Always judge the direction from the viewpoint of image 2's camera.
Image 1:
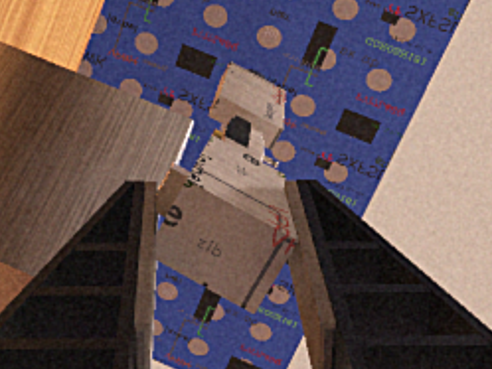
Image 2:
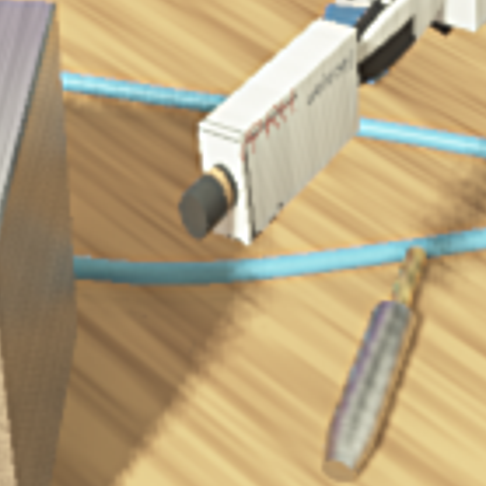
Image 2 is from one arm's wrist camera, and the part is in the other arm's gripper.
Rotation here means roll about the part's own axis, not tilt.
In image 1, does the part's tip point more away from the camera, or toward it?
Away
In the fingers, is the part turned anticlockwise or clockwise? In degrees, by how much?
27 degrees anticlockwise
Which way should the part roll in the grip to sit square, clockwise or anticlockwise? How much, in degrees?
27 degrees clockwise
